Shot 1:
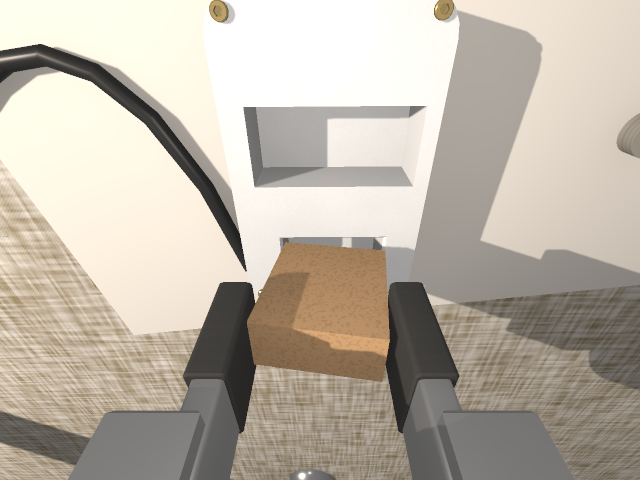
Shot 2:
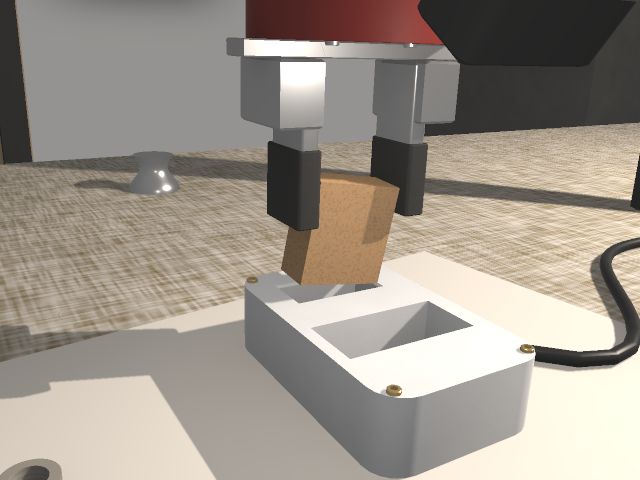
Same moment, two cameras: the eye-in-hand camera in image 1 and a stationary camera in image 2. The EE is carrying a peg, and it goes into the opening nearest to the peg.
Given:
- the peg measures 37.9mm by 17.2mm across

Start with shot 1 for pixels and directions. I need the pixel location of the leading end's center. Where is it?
(333, 264)

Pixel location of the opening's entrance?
(332, 258)

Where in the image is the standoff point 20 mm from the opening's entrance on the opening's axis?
(334, 293)

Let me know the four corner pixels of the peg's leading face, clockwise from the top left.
(285, 242), (385, 250), (380, 286), (287, 277)

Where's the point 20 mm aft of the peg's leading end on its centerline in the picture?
(326, 299)

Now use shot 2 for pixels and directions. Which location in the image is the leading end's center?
(329, 276)

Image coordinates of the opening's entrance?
(329, 286)

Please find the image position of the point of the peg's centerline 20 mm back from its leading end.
(339, 231)

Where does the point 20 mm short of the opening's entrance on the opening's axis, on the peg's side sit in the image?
(331, 240)

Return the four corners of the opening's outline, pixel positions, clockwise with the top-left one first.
(278, 286), (356, 271), (380, 285), (299, 302)

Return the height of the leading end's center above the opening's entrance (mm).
4.4 mm

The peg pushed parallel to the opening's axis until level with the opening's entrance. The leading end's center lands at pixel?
(329, 286)

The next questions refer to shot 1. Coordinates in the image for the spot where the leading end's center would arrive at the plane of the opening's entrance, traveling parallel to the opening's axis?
(333, 257)

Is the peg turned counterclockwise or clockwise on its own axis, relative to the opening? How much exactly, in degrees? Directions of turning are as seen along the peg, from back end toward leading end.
Clockwise, 0.4°

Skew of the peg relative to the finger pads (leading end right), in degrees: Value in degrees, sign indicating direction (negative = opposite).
8.7

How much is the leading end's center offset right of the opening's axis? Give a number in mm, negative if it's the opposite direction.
0.4

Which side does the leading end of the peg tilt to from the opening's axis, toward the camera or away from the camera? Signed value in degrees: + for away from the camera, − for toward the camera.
4.0

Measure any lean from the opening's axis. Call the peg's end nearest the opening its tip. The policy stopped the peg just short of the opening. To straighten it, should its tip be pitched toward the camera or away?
Its tip should be pitched toward the camera.

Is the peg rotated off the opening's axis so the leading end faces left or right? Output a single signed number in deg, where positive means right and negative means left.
8.4

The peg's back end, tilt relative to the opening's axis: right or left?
Left

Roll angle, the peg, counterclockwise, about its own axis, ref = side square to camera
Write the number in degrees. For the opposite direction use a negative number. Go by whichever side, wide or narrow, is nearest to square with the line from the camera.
7.8
